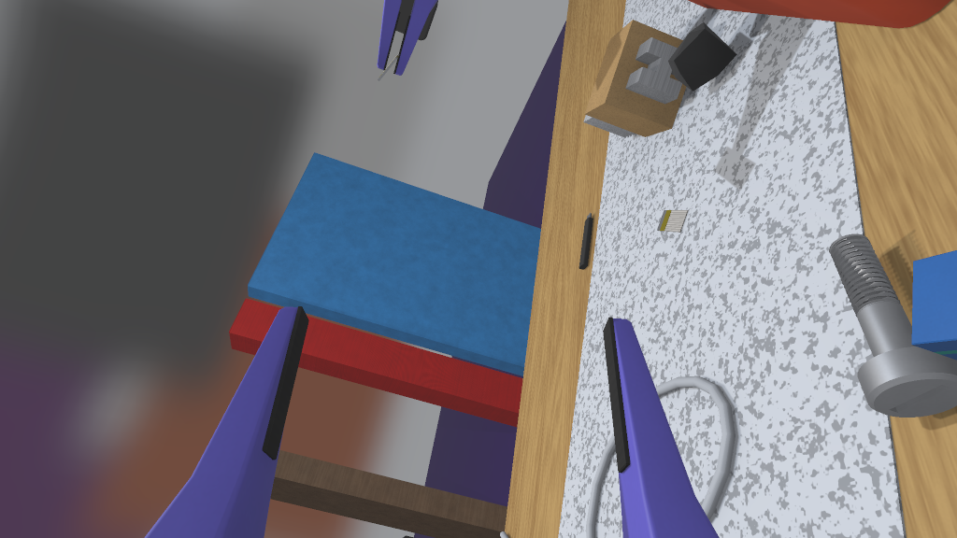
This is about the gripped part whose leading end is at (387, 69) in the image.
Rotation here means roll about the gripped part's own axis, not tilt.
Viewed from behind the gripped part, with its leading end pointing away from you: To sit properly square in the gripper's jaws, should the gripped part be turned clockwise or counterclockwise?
Clockwise
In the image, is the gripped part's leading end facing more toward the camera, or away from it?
Toward
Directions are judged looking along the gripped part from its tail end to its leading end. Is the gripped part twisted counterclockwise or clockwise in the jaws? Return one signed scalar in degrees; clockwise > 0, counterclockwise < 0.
-24
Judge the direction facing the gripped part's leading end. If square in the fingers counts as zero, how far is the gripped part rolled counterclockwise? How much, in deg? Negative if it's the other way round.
-24
